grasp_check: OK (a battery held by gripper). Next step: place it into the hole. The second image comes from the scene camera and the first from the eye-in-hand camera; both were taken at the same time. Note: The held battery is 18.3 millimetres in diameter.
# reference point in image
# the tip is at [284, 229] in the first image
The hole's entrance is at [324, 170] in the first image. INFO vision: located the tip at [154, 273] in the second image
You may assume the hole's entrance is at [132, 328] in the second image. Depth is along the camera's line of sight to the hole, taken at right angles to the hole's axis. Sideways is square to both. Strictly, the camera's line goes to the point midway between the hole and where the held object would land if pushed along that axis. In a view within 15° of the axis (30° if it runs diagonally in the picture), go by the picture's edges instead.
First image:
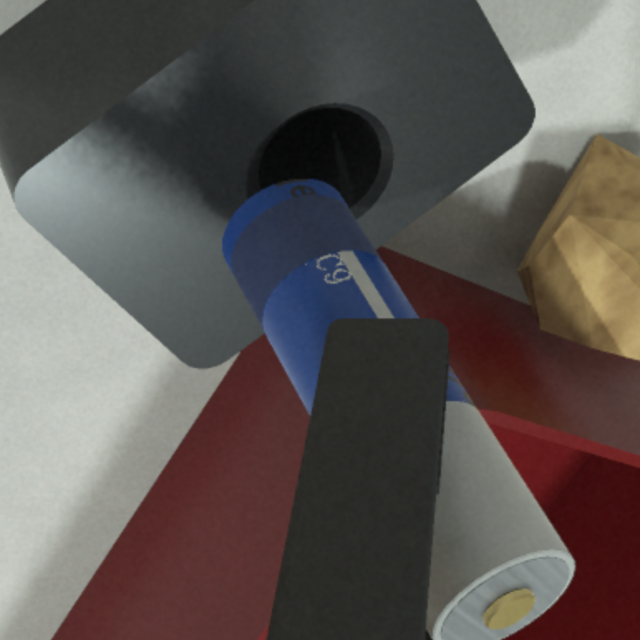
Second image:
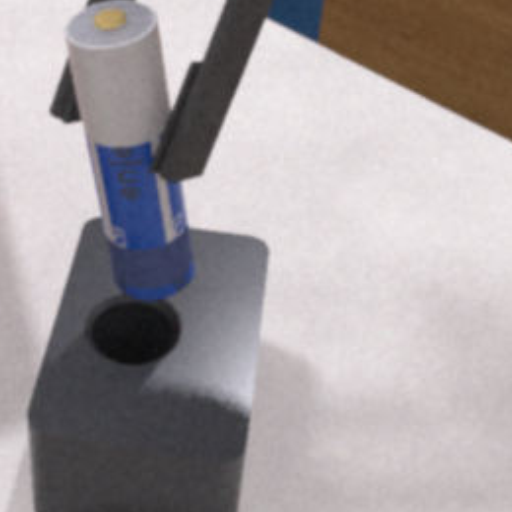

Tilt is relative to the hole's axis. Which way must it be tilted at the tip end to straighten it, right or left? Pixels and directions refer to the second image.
left
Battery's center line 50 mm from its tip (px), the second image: [121, 87]
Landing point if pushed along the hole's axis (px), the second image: [153, 301]
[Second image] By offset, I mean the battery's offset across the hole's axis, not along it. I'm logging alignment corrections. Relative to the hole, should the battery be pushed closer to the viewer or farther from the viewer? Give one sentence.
It should be pushed closer to the viewer.
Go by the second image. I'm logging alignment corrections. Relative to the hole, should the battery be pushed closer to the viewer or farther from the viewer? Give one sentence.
It should be pushed closer to the viewer.
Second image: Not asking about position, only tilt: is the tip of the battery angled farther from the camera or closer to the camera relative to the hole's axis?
Closer
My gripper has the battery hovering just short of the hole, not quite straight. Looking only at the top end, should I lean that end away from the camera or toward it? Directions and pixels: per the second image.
Toward the camera.
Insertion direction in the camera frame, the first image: [-0.45, -0.62, 0.65]
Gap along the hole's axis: 0.9 cm
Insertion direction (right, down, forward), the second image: [0.01, 0.77, 0.64]
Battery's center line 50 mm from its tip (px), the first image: [446, 503]
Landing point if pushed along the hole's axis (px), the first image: [262, 194]
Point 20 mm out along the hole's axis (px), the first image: [377, 246]
